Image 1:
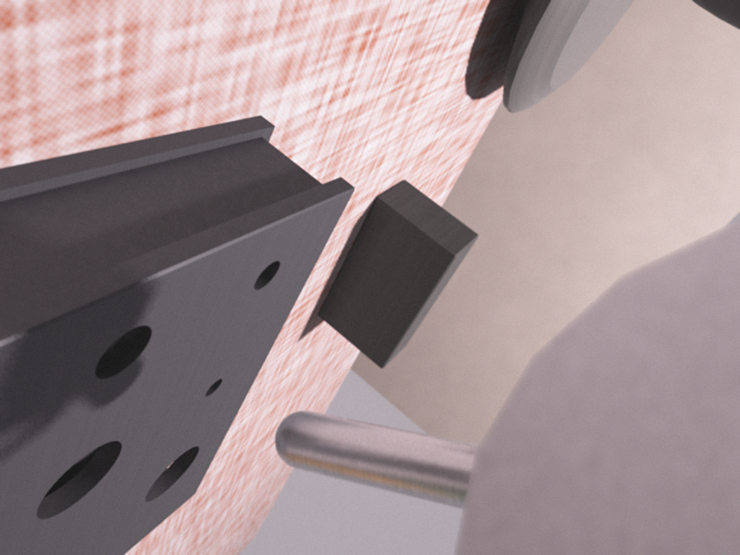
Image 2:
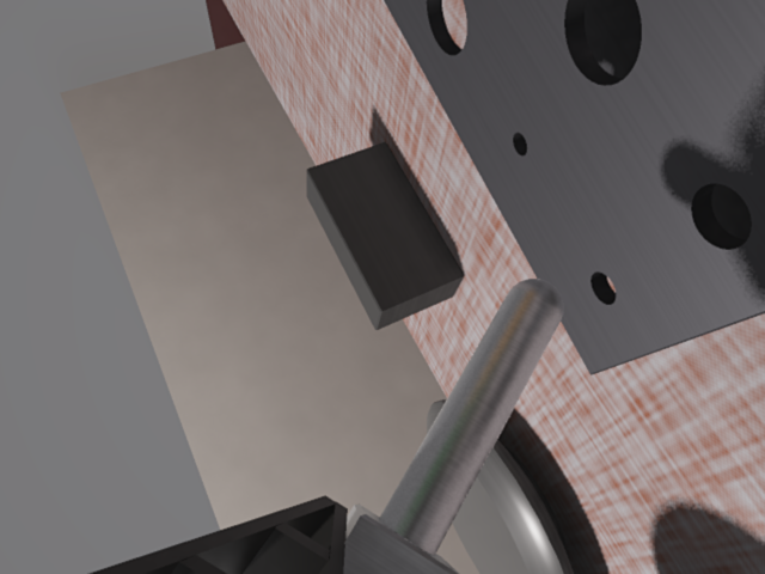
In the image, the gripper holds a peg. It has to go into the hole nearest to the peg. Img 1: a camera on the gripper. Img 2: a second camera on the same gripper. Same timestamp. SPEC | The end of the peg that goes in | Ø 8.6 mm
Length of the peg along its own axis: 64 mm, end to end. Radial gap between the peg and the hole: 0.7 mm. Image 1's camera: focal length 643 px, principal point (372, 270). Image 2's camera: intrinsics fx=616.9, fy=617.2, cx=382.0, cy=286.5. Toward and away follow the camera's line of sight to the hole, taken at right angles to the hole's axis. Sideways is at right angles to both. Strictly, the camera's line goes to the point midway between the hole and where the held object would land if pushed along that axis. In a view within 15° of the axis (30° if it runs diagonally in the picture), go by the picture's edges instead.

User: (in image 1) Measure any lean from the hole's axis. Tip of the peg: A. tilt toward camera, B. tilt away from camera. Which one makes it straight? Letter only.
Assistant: A
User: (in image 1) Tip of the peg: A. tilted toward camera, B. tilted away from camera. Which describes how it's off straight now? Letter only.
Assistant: B
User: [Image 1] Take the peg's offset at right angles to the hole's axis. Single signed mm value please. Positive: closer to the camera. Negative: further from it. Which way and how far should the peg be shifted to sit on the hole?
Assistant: 8
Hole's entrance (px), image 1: (124, 352)
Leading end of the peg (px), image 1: (279, 434)
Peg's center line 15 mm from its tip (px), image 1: (368, 454)
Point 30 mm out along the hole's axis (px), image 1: (275, 492)
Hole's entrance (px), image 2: (719, 217)
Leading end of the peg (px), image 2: (546, 284)
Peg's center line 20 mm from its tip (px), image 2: (482, 399)
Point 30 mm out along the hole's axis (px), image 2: (548, 295)
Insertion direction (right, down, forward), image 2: [0.89, -0.37, 0.27]
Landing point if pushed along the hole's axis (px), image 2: (668, 229)
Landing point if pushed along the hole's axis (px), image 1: (170, 335)
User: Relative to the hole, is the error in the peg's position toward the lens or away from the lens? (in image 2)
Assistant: Away from the lens
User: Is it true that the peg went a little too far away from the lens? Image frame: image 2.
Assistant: Yes
